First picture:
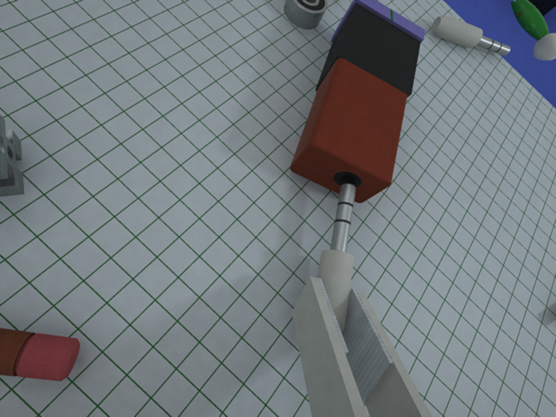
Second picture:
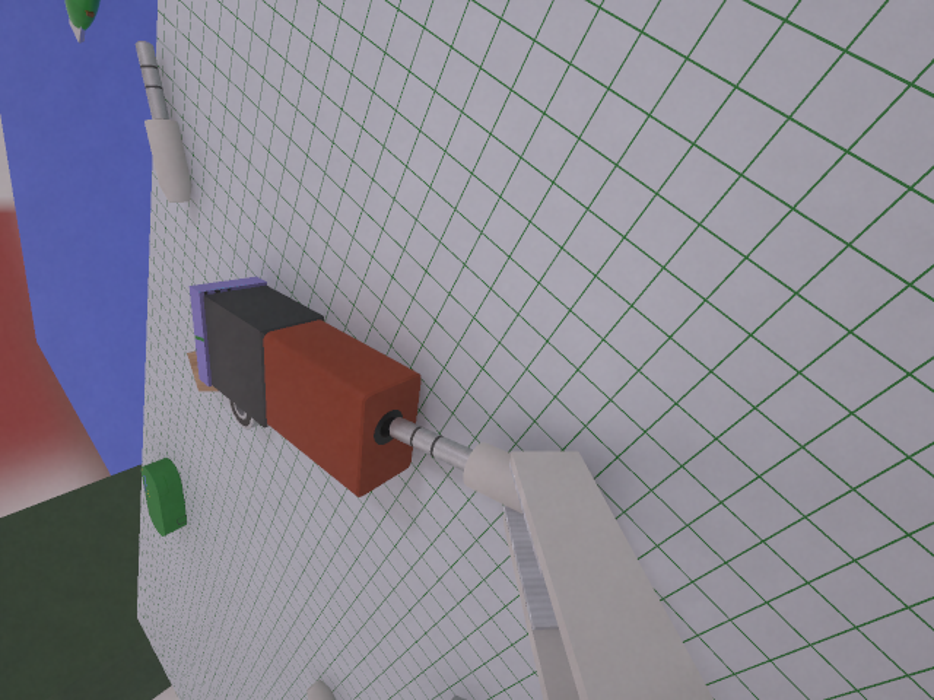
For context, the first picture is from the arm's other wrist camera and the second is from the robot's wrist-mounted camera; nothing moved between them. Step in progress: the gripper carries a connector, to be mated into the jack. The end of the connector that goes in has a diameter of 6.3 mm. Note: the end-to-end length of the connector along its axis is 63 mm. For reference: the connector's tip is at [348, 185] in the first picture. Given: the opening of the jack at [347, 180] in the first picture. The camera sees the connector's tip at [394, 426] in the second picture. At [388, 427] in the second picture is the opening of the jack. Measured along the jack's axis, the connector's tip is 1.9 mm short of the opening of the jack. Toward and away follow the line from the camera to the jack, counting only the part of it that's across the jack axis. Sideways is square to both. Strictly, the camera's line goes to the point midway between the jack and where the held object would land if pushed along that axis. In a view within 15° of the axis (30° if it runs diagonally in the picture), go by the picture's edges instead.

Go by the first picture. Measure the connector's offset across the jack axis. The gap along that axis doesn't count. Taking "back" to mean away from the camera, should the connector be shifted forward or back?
forward

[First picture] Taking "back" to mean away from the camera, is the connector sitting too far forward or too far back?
too far back

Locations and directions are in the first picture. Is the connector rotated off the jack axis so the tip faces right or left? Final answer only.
left

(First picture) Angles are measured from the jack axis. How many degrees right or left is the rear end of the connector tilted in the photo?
4° right.

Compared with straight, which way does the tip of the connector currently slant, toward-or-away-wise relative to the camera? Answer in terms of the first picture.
Toward the camera

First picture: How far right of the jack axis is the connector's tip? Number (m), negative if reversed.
0.0011

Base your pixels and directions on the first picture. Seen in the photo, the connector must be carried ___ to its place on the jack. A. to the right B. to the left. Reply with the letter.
B
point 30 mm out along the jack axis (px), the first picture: [330, 245]
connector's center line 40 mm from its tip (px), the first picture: [333, 280]
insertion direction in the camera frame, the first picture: [0.30, -0.85, 0.42]
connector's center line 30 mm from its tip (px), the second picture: [476, 464]
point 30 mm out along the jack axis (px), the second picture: [464, 477]
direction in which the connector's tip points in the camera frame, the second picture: [-0.82, -0.26, 0.52]
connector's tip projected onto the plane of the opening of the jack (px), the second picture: [390, 423]
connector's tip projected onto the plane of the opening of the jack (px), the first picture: [349, 181]
